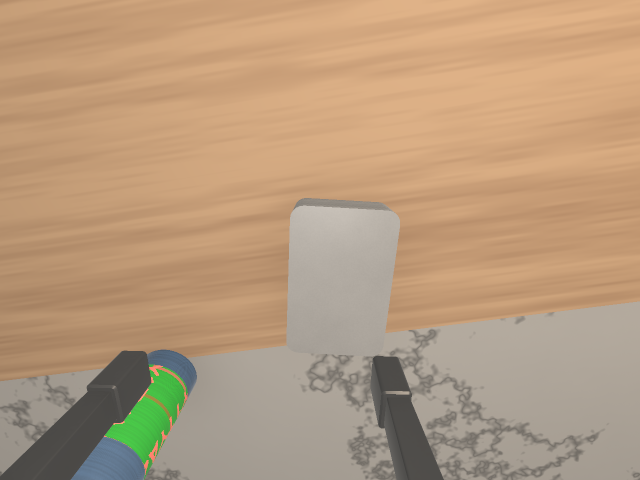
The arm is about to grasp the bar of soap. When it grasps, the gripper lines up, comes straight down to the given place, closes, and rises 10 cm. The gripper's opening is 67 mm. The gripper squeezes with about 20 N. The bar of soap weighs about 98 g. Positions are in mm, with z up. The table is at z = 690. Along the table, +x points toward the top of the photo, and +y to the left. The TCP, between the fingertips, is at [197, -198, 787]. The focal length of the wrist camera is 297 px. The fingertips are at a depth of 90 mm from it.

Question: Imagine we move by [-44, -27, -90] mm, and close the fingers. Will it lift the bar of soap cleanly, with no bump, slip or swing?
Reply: Yes

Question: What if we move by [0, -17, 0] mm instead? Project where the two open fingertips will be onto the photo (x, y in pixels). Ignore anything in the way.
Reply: [207, 367] and [428, 372]

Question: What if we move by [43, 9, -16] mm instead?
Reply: [126, 215] and [341, 220]

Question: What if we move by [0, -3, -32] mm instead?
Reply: [200, 312] and [364, 315]

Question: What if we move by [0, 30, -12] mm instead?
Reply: [83, 341] and [278, 346]

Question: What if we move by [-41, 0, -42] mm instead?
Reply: [212, 378] and [353, 381]

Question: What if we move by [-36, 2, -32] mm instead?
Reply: [197, 386] and [350, 389]
